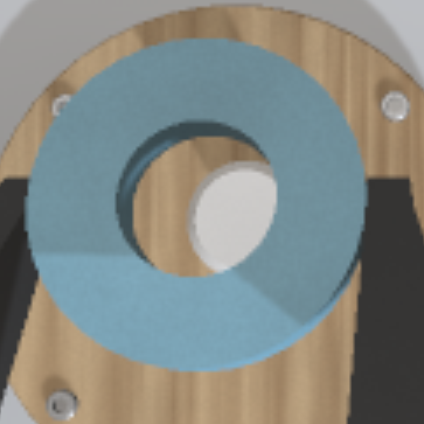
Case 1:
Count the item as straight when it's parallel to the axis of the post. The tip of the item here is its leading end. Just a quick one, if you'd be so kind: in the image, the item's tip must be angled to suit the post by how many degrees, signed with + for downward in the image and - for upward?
-8°
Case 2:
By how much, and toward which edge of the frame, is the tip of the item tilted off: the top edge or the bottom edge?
8° toward the bottom edge
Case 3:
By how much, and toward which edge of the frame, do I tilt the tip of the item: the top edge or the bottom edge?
8° toward the top edge
